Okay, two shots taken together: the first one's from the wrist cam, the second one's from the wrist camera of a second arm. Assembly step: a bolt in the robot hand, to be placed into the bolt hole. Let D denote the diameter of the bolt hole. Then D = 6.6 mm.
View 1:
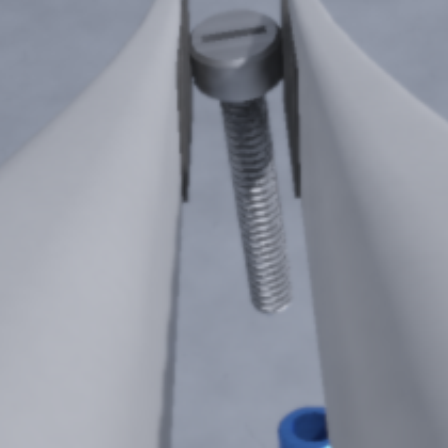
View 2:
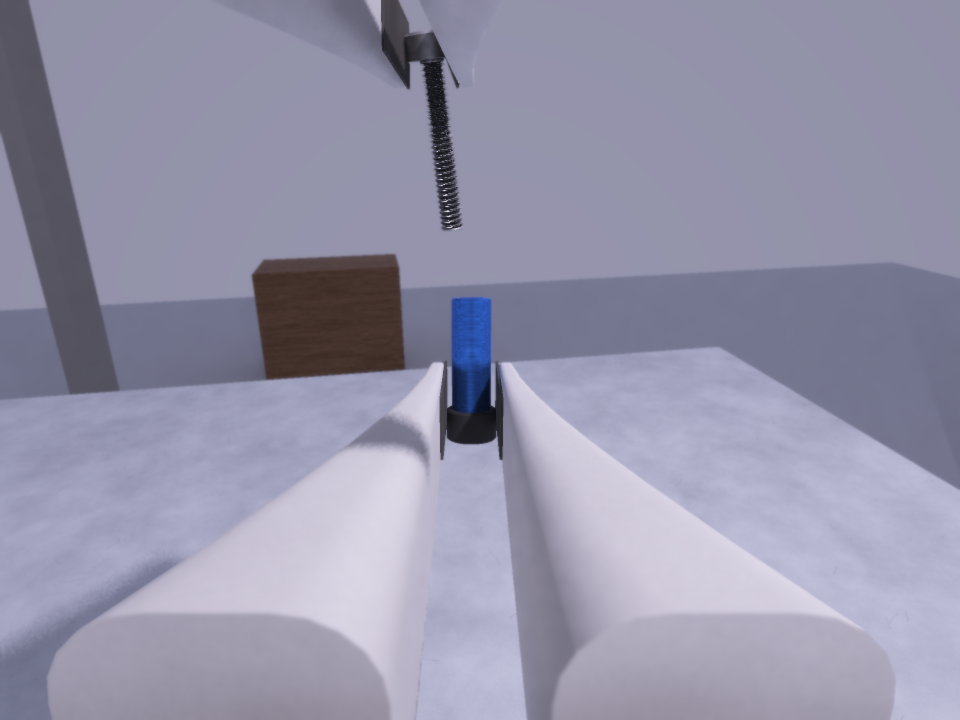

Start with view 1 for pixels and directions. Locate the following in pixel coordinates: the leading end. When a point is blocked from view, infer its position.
(272, 299)

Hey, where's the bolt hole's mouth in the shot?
(314, 426)

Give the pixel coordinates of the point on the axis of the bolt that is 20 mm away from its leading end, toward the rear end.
(256, 192)

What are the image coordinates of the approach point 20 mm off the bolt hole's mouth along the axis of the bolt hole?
(311, 298)

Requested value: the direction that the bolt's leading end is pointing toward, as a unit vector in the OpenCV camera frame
[0.11, 0.84, 0.53]

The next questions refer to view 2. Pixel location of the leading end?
(452, 229)

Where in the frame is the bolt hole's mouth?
(471, 298)

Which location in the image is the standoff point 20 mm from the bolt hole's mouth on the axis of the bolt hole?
(471, 217)

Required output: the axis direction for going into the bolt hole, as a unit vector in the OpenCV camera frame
[0.00, 0.99, 0.15]

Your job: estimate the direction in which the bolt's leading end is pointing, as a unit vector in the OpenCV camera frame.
[0.11, 0.91, 0.41]

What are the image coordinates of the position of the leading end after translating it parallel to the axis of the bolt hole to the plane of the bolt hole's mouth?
(453, 297)

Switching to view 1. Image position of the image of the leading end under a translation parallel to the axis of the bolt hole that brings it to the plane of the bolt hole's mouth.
(275, 409)

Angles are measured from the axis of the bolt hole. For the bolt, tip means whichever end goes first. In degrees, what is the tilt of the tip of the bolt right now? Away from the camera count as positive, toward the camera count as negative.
+16°

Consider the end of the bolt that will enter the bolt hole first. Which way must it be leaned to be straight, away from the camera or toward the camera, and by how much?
Toward the camera, 16°

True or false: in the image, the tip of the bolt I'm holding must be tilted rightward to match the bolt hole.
False

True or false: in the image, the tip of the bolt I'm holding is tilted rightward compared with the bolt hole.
True

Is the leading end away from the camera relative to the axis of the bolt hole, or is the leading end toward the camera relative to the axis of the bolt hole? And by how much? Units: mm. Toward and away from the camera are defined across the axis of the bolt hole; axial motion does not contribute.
4.2 mm away

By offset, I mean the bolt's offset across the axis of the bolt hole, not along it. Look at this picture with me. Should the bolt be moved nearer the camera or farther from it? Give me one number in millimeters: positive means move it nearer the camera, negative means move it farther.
+4.2 mm

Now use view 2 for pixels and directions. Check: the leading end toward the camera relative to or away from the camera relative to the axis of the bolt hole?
away

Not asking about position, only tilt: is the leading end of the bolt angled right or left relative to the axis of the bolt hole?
right

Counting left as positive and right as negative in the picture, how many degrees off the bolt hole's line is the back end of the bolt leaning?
7°
